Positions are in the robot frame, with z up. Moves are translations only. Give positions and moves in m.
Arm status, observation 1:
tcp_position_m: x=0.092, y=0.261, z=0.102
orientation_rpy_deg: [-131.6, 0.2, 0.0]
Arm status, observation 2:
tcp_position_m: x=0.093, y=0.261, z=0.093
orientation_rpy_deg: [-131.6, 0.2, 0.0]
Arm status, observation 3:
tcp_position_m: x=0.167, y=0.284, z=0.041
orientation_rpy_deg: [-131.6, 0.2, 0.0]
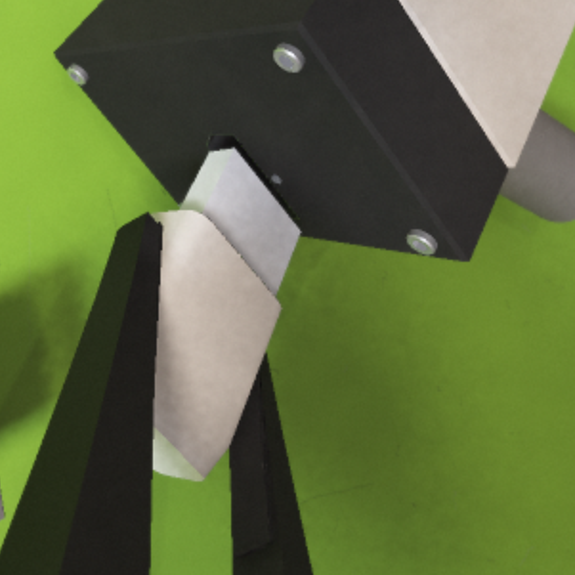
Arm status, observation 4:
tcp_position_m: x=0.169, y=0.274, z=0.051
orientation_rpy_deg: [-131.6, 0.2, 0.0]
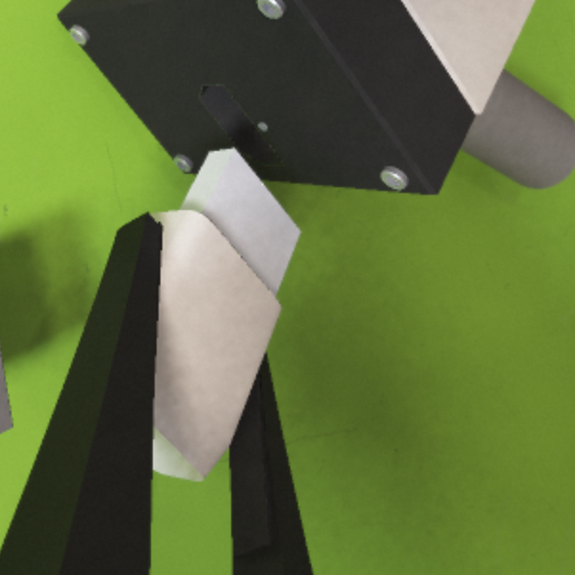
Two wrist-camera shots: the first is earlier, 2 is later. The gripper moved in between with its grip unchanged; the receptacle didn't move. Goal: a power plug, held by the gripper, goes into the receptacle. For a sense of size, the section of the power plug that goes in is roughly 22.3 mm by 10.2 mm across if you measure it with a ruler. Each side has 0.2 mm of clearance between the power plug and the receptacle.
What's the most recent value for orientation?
[-131.6, 0.2, 0.0]
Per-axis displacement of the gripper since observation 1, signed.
x=0.077, y=0.013, z=-0.051
